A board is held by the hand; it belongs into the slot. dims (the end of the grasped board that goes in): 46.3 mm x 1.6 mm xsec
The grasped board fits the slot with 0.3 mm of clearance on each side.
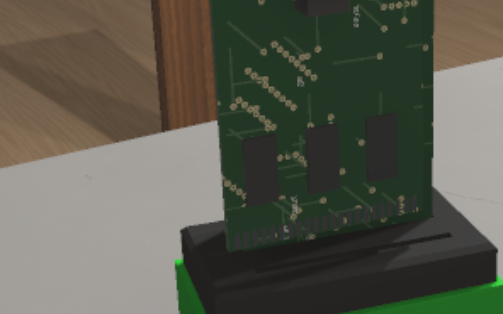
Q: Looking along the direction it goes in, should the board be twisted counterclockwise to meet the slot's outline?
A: No.
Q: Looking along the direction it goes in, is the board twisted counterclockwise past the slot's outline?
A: Yes.
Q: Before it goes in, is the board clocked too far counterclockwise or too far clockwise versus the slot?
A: counterclockwise
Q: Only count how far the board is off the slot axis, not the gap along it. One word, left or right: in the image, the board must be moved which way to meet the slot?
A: right
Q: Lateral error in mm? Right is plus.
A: -6 mm
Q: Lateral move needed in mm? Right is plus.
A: 6 mm
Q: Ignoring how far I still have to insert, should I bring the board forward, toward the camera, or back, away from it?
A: I should bring it back.
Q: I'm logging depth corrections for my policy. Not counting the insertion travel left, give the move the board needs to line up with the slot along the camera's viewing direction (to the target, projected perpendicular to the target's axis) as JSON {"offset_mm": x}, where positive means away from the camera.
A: {"offset_mm": 3}
